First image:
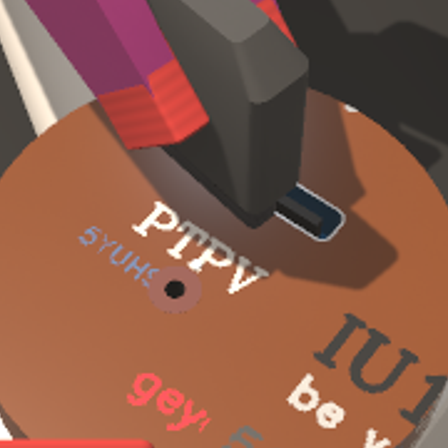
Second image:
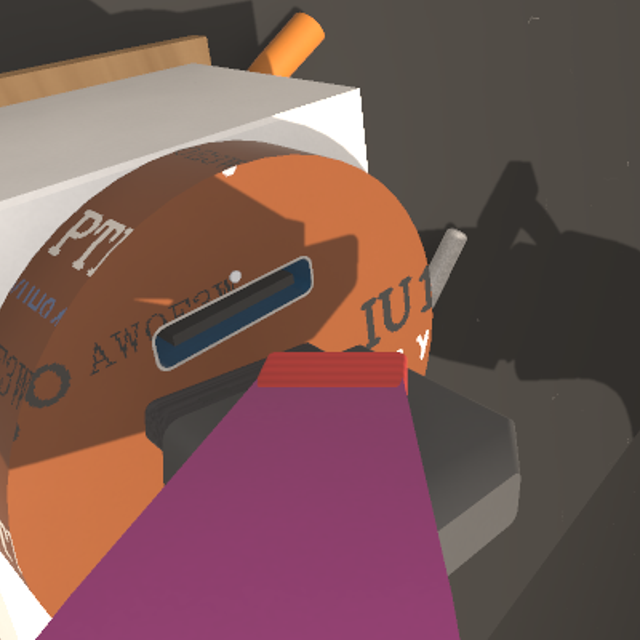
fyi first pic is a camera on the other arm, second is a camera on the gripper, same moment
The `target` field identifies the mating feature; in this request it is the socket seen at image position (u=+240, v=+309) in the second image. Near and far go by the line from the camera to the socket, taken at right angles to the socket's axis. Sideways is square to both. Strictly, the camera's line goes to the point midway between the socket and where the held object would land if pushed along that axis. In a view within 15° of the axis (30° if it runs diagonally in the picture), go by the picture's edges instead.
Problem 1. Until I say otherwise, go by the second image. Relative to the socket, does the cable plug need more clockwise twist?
No.

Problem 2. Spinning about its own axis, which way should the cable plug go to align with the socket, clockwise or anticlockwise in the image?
It should go anticlockwise.

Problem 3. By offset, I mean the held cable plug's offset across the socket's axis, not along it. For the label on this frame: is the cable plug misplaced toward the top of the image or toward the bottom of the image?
Bottom

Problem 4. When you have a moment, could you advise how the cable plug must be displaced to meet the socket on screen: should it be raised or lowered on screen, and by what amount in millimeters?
Raised, 11.0 mm

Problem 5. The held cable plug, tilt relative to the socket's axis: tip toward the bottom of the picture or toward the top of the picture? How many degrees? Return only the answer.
1° up

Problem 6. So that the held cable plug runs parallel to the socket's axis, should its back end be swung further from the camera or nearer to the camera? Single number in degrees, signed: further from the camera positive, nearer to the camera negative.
+1

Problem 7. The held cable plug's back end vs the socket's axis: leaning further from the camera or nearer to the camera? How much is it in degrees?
1° nearer

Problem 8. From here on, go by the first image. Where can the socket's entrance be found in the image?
(266, 186)

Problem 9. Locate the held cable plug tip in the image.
(207, 169)

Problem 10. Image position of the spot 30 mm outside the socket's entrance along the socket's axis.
(273, 87)

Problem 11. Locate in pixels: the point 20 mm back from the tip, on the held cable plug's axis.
(206, 101)

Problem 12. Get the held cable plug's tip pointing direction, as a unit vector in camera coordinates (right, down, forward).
[0.04, 0.49, 0.87]

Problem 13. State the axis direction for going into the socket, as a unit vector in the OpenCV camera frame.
[0.02, 0.48, 0.88]

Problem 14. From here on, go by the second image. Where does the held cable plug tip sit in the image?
(235, 386)

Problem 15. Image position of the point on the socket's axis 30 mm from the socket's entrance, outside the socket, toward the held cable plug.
(364, 371)

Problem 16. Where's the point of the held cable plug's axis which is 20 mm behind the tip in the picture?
(316, 440)

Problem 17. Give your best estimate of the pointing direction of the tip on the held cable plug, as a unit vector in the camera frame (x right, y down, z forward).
[-0.74, -0.19, 0.65]

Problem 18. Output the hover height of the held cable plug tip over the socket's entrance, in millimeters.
7.6

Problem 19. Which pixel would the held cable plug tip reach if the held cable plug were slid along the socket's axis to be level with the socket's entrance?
(208, 369)

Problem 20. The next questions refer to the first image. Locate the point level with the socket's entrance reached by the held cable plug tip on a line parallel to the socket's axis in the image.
(207, 192)
